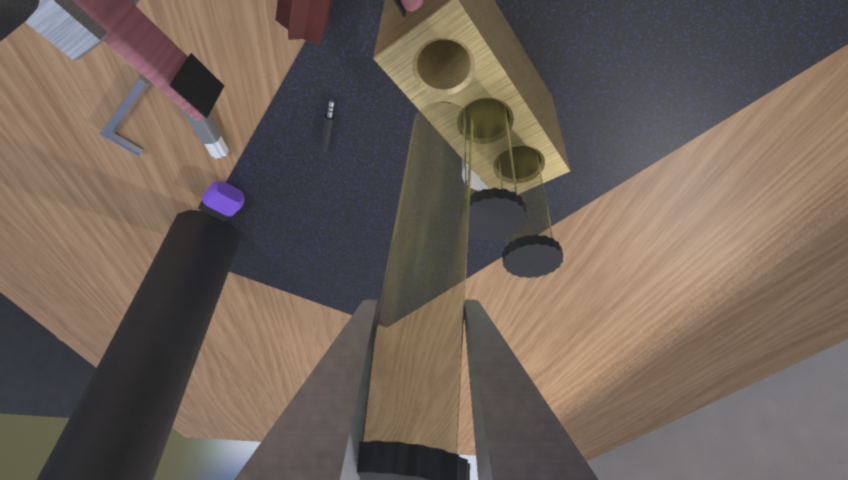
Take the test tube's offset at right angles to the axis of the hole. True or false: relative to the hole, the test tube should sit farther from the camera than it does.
True
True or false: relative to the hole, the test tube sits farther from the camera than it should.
False
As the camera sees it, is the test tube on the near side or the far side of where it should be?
the near side
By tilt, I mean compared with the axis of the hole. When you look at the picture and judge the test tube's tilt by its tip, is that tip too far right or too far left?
The tip is too far right.
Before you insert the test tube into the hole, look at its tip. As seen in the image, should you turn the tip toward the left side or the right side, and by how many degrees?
The left side, 4 degrees
